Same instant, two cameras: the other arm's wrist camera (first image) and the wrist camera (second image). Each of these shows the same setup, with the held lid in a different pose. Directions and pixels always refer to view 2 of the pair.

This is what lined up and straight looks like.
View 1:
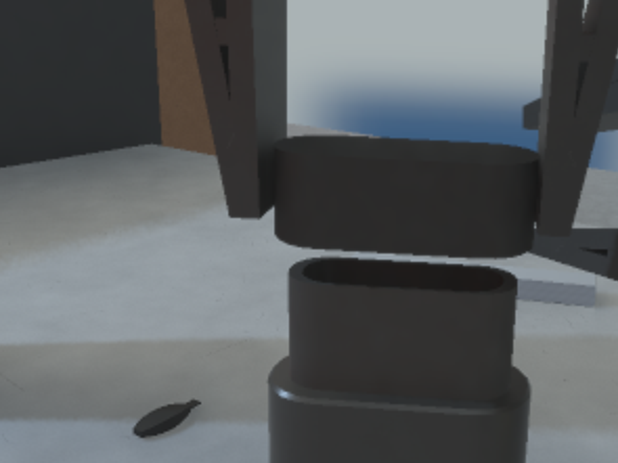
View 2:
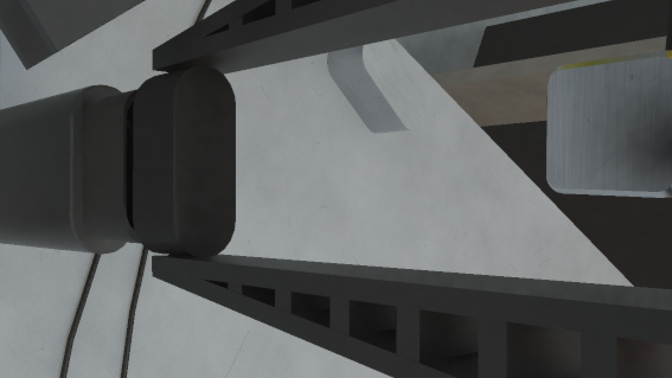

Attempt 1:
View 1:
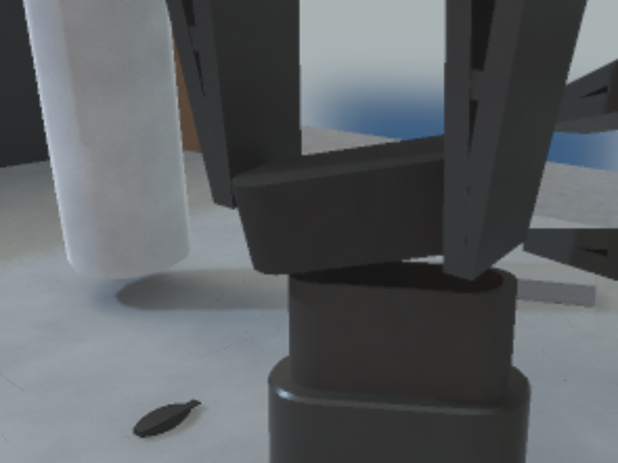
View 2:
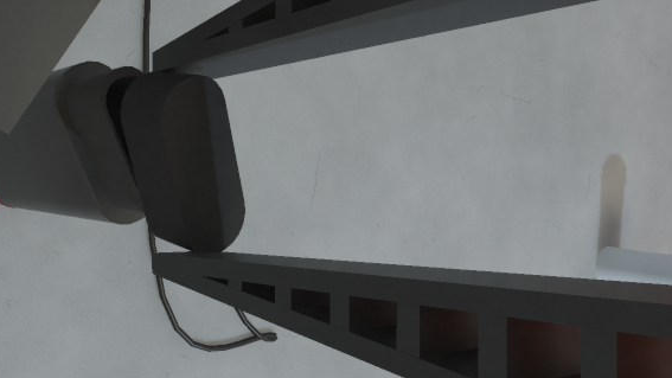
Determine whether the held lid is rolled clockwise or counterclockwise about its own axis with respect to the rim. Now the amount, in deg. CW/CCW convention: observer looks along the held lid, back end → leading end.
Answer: 3° clockwise

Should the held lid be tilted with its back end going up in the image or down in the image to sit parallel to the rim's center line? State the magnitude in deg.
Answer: 10° up

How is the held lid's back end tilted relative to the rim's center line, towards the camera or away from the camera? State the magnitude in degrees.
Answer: 7° away

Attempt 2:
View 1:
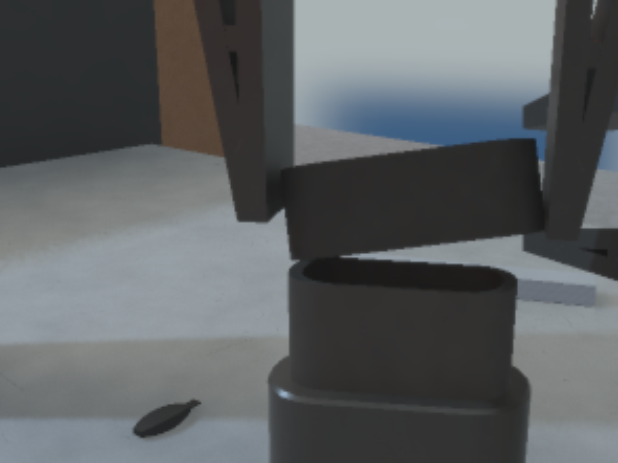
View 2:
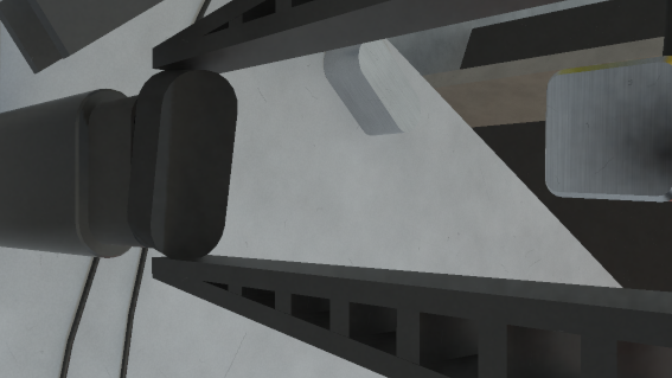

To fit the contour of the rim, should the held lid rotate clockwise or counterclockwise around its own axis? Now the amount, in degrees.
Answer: 0°

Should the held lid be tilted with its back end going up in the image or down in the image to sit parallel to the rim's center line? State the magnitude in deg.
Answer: 9° up

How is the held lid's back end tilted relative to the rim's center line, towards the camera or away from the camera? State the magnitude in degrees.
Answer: 16° towards

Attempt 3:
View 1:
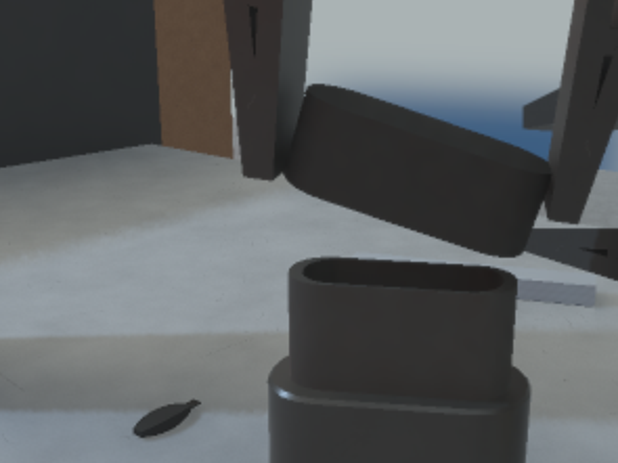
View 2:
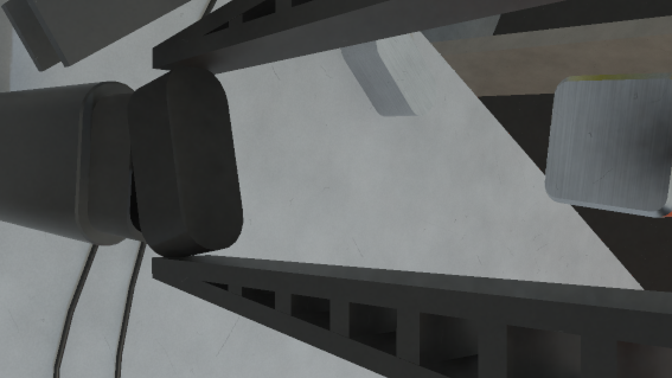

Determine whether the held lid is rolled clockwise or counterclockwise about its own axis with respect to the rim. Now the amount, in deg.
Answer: 0°

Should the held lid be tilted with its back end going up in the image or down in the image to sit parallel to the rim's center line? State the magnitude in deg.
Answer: 16° down

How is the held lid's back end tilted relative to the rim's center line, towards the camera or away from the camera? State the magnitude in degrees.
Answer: 1° away

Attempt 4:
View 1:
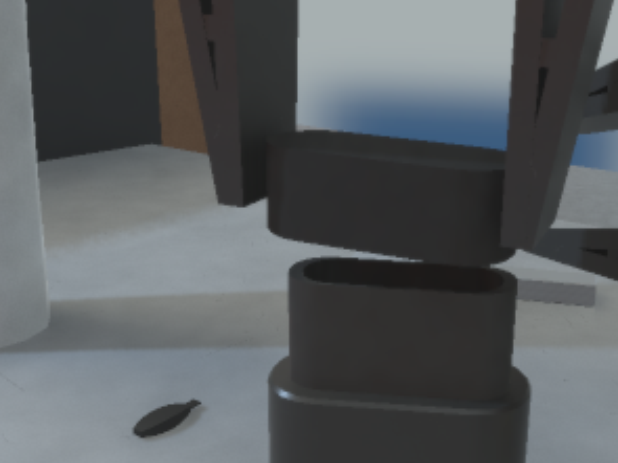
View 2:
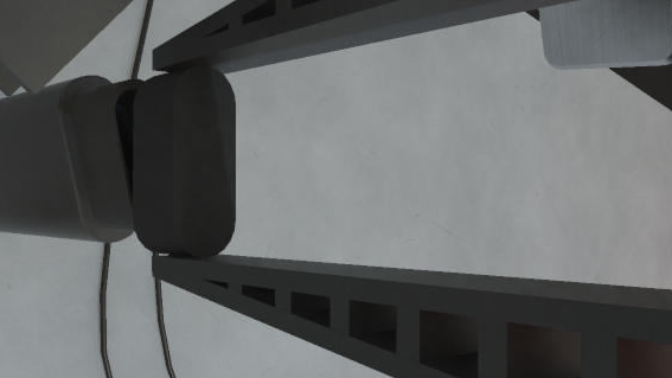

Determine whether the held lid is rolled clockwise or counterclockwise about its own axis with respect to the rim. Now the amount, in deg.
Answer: 15° clockwise

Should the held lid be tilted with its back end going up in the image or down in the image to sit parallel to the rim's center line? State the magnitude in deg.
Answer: 1° down

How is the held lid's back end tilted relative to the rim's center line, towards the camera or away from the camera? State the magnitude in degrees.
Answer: 1° away
